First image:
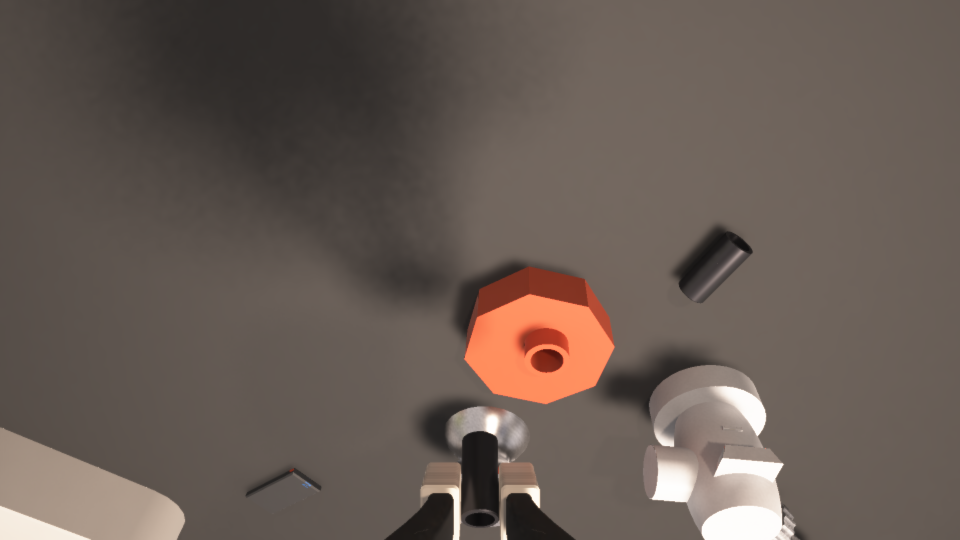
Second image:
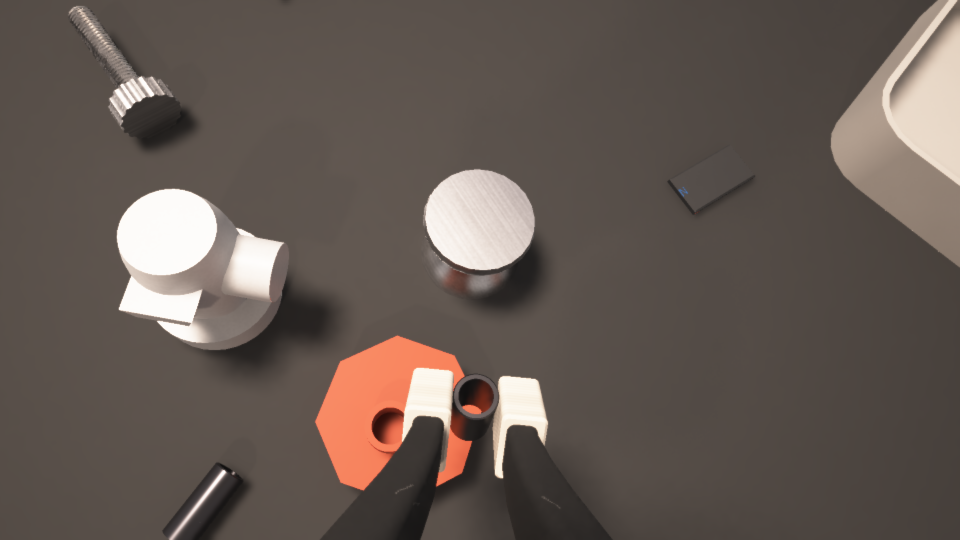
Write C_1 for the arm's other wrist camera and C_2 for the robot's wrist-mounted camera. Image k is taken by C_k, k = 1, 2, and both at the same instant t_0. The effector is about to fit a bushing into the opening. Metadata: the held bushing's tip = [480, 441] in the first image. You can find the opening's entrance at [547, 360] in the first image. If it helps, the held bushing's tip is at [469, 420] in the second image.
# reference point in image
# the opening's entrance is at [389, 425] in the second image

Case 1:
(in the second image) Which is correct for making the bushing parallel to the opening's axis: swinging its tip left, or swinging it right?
left
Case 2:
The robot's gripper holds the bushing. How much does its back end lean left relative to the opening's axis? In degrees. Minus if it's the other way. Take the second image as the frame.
3
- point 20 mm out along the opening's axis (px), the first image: [549, 414]
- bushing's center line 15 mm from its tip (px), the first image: [480, 497]
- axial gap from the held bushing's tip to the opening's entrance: 29.7 mm
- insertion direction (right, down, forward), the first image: [0.06, -0.59, 0.81]
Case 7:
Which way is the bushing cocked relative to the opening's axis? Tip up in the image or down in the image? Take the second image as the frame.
down
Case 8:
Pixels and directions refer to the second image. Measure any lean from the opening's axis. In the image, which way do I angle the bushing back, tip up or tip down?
Tip up
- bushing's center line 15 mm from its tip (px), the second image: [474, 403]
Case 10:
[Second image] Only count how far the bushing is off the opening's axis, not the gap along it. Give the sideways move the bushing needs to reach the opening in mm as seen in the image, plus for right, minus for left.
-17.8 mm
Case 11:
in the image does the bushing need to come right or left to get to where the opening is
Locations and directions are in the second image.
left
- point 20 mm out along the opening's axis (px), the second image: [388, 417]
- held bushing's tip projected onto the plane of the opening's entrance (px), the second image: [457, 432]
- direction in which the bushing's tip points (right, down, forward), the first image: [0.00, -0.68, 0.74]
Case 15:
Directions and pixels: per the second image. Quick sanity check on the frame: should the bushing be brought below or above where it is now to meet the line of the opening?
Above
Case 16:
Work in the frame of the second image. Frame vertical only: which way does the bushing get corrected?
Toward the top
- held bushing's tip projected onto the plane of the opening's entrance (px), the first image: [485, 358]
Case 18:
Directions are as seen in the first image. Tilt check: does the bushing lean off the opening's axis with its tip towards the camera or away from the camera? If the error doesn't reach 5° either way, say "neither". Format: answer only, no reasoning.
towards
